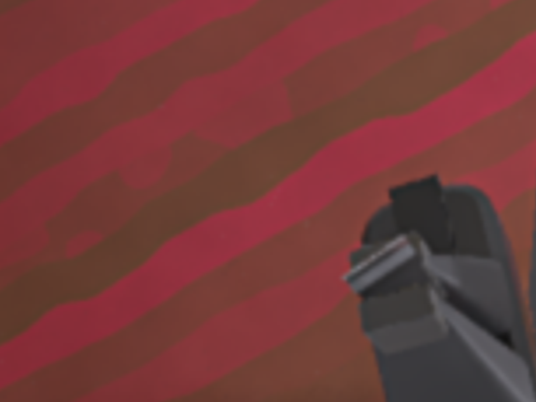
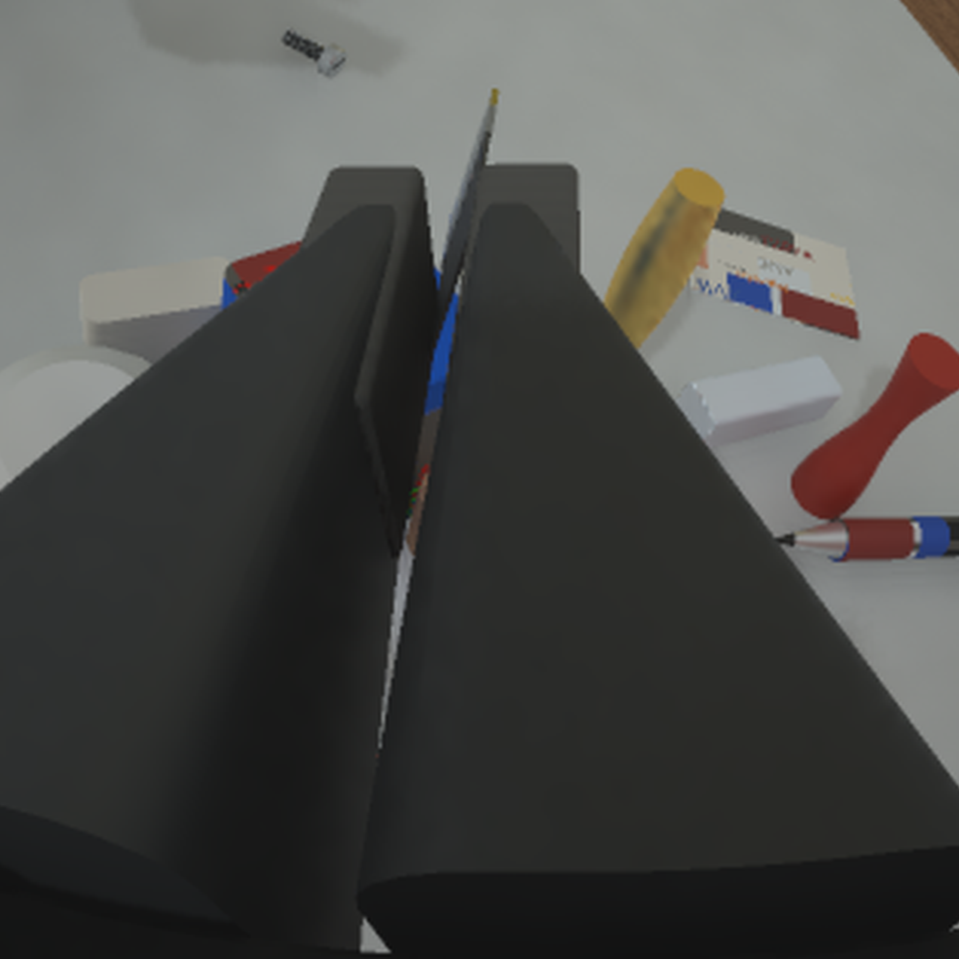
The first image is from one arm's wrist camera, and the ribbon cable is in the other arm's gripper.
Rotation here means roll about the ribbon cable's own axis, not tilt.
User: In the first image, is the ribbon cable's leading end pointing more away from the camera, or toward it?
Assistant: toward
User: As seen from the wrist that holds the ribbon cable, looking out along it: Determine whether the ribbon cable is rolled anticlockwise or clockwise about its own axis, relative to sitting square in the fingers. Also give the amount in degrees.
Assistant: clockwise, 20°
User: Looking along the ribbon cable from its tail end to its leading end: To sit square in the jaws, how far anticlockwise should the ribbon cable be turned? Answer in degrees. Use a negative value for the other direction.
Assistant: 20
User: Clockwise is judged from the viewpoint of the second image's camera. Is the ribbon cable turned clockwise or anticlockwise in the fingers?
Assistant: clockwise
